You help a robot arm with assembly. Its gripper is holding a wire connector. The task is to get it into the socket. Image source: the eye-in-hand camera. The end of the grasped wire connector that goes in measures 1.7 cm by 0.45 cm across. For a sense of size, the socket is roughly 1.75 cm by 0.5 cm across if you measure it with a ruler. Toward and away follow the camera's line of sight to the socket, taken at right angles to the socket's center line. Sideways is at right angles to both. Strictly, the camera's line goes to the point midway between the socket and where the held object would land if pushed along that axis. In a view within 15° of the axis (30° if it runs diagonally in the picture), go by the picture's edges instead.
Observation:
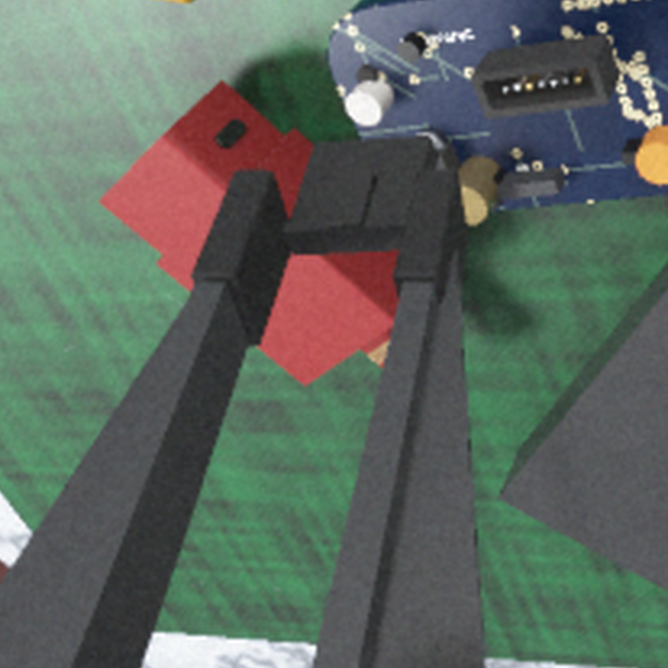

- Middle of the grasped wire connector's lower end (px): (376, 148)
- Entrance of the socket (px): (538, 89)
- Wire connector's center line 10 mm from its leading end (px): (361, 203)
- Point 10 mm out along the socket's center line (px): (517, 124)

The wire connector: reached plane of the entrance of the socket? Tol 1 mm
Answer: No
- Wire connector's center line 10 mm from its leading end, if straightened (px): (346, 188)
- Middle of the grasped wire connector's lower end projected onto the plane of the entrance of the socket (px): (424, 86)

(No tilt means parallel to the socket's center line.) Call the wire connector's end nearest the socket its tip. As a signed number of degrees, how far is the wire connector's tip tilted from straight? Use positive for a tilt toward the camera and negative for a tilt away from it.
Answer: +7°

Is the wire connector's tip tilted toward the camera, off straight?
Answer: Yes.

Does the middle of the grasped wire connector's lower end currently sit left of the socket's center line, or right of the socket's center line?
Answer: Left

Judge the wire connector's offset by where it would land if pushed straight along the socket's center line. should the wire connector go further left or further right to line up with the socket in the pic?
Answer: further right

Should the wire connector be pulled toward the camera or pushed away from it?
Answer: pulled

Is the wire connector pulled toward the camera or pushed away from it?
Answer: pushed

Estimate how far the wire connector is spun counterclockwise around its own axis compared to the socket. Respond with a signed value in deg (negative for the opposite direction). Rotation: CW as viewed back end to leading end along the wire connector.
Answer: -9

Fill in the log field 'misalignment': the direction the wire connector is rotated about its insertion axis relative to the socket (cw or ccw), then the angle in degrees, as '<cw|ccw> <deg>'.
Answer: cw 9

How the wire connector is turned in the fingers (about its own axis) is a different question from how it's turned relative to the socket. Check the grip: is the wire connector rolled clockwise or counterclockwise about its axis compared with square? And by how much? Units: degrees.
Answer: 8° counterclockwise

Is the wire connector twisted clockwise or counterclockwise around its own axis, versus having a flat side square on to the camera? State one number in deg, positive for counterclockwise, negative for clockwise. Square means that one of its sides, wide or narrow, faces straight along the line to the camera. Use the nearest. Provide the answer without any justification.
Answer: +29

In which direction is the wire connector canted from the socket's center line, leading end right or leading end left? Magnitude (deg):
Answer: 16° left

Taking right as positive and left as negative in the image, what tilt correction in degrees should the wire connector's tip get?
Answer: 16°
